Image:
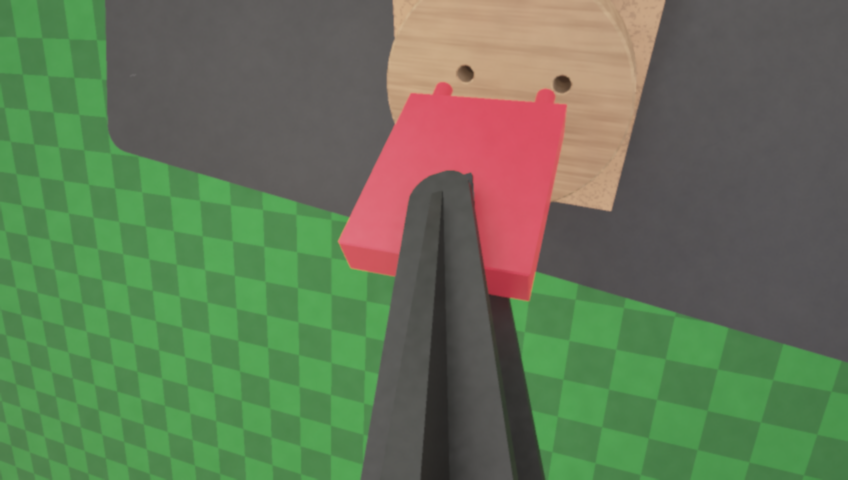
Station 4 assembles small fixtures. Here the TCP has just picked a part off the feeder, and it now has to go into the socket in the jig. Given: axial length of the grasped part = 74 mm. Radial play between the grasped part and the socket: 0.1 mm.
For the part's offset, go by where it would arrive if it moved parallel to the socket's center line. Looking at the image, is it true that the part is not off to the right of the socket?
Yes
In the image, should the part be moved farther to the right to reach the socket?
Yes
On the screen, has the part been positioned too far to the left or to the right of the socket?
It has been positioned too far to the left.
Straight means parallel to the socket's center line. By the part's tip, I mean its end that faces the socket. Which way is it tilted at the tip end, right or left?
left
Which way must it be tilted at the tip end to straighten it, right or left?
right
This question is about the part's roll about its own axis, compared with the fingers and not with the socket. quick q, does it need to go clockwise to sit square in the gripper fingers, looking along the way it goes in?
no
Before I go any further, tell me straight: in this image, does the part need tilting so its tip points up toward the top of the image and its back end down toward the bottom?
No
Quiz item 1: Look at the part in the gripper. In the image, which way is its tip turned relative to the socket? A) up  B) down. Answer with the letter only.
A
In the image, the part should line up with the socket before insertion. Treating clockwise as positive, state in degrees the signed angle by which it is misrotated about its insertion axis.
-2.3°
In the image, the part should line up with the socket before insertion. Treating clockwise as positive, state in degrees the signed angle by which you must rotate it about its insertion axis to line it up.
+2.3°
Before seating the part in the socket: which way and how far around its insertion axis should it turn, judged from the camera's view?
clockwise 2.3°
